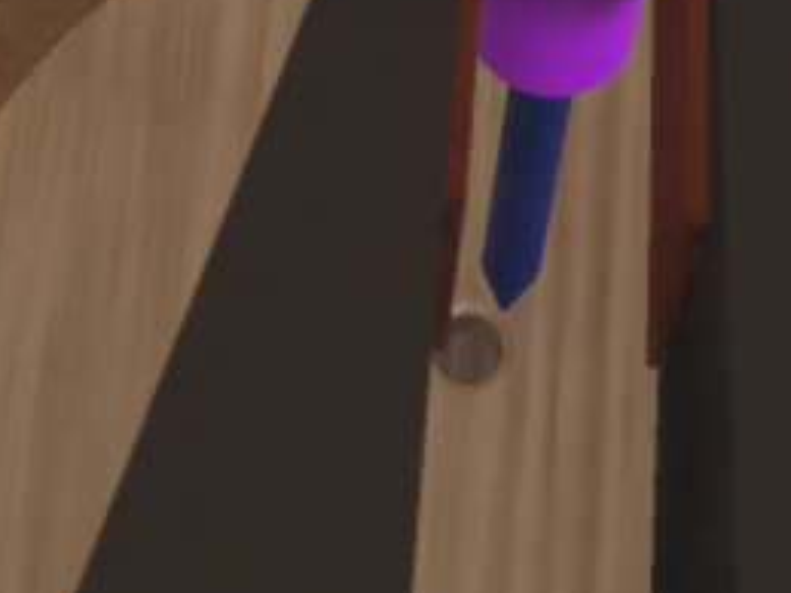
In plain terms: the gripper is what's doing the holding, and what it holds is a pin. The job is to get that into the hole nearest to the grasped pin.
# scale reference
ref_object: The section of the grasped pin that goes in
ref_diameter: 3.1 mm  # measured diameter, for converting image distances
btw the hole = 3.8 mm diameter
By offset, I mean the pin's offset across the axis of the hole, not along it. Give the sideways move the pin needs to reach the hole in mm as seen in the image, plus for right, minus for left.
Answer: -1.4 mm

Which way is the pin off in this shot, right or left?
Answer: It's off to the right.

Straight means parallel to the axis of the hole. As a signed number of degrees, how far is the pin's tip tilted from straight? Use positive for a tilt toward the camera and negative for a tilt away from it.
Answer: +12.9°

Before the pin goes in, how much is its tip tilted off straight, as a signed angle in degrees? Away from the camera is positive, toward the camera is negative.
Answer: -12.9°

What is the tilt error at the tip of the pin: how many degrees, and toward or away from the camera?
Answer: 12.9° toward the camera

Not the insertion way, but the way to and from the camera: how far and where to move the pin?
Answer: 2.3 mm closer to the camera

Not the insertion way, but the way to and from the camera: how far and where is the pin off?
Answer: 2.3 mm too far from the camera
